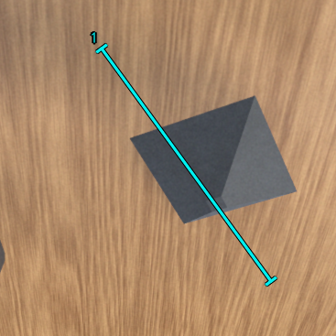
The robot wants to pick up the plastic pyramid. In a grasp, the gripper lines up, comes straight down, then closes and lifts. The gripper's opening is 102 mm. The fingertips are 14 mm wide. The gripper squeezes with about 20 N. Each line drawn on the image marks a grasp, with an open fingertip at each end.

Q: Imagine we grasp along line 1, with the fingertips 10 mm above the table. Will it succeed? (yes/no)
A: no
